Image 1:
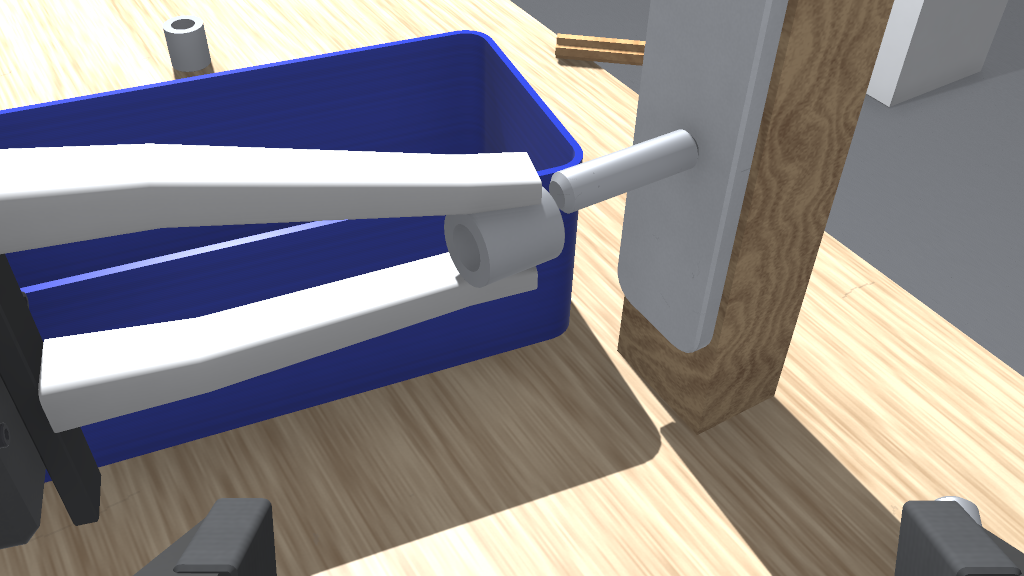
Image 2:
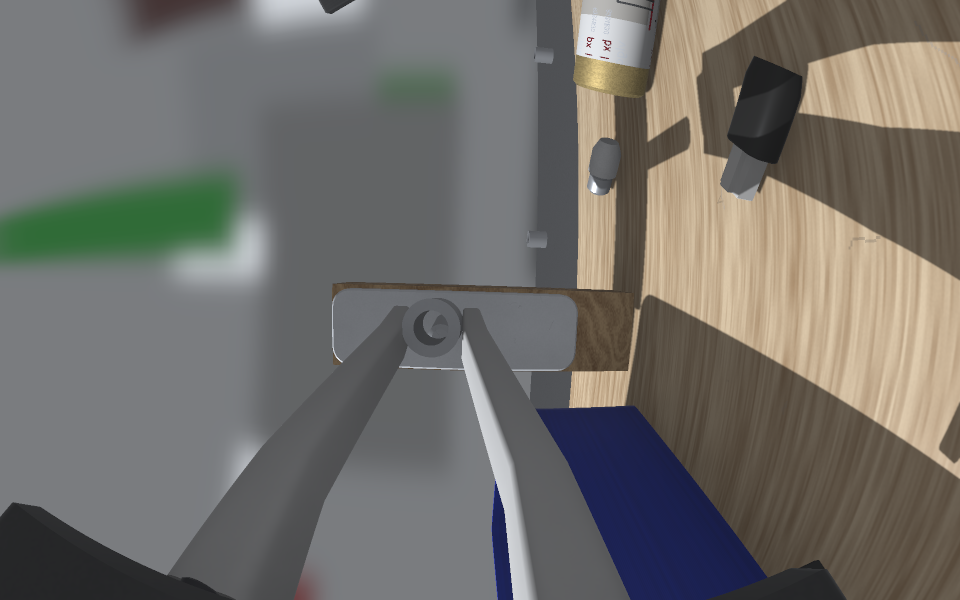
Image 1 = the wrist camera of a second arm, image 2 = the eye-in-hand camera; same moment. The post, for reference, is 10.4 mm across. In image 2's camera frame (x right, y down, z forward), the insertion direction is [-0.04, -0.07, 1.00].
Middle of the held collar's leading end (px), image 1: [541, 220]
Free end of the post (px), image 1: [556, 194]
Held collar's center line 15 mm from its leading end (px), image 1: [487, 240]
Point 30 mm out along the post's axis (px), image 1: [446, 234]
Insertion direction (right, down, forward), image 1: [0.85, -0.34, 0.40]
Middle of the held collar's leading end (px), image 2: [437, 323]
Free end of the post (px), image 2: [440, 338]
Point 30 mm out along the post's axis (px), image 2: [435, 354]
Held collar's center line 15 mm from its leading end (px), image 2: [432, 326]
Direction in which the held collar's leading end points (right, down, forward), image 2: [0.00, -0.01, 1.00]
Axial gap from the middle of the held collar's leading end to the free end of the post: 9.0 mm
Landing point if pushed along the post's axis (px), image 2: [439, 320]
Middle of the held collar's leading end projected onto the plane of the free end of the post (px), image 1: [573, 208]

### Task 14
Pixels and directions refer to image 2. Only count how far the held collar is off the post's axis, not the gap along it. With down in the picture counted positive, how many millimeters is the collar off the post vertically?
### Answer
-7.0 mm

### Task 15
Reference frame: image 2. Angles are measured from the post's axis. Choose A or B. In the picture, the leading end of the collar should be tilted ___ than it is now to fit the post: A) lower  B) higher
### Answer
B

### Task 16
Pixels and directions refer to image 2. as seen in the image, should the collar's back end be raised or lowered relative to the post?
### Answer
it should be lowered.

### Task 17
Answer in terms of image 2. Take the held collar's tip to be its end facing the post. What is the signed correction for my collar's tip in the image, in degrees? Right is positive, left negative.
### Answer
-3°

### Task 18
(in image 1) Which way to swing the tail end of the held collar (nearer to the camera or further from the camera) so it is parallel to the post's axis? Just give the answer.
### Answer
Further

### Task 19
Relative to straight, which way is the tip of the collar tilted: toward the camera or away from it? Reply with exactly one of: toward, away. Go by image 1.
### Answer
away

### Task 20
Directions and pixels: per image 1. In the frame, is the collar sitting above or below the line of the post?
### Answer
Below

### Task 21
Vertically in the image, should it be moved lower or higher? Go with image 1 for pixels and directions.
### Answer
Higher
